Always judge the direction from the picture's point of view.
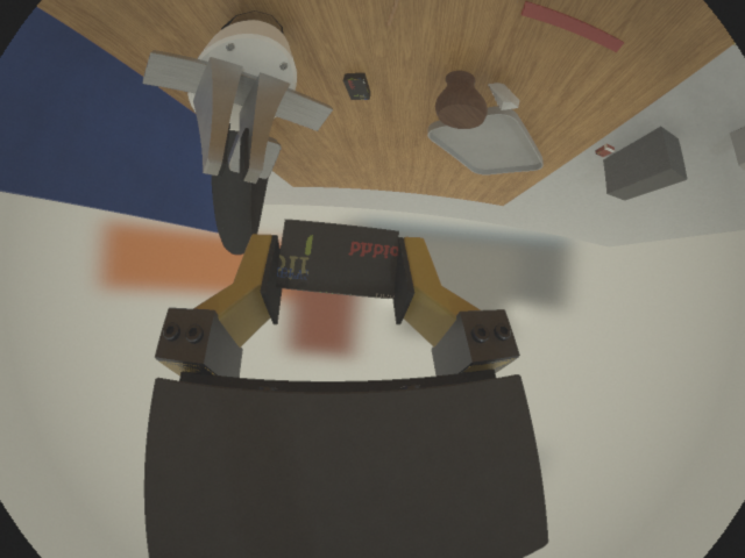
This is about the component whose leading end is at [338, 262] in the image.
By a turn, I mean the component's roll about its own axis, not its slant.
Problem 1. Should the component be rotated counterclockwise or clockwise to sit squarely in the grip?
Counterclockwise
